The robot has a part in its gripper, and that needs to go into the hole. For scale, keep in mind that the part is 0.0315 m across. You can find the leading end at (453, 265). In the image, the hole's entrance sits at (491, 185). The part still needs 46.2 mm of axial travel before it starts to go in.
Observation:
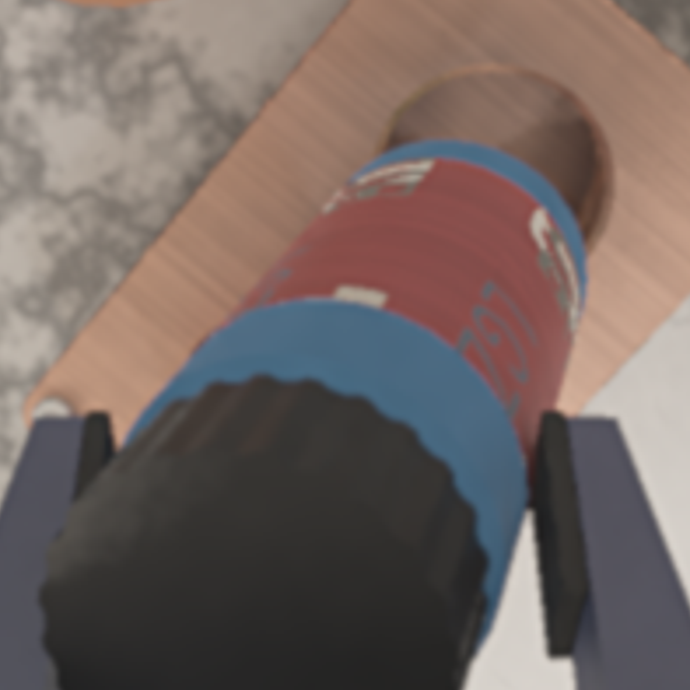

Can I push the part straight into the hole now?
Not yet. Tilt the part's tail end 9° to the right and 4° toward the top of the picture, pivoting on its leading end. Move the part 4.8 mm to the right. Then slide it straight in.
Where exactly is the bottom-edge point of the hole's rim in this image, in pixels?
(488, 295)
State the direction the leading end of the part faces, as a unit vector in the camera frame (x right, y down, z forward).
[0.26, -0.29, 0.92]
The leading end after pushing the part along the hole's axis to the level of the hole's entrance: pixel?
(458, 184)
